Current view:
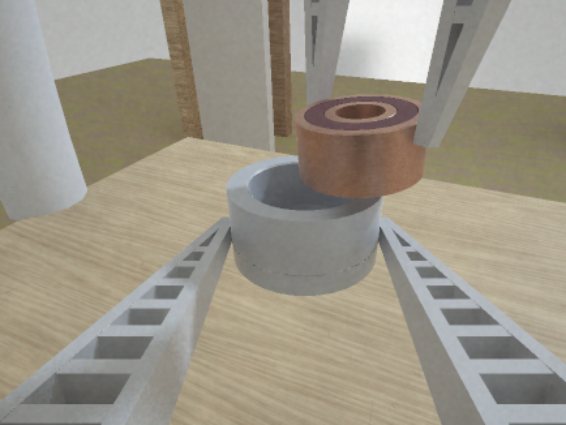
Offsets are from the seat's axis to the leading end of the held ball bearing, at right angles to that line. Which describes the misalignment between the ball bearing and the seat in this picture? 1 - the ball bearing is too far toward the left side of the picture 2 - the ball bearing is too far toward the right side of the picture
2
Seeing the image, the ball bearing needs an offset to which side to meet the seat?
The left
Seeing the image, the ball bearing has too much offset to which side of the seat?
The right
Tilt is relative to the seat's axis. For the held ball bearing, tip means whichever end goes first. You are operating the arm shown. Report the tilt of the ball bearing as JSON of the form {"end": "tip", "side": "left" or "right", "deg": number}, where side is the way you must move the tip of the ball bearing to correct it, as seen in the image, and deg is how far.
{"end": "tip", "side": "left", "deg": 5}
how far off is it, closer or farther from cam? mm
closer, 5 mm
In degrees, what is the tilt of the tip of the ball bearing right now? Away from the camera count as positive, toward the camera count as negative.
+2°
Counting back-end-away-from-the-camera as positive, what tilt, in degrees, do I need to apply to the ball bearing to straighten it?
2 degrees
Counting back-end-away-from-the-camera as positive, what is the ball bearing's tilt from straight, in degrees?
-2 degrees
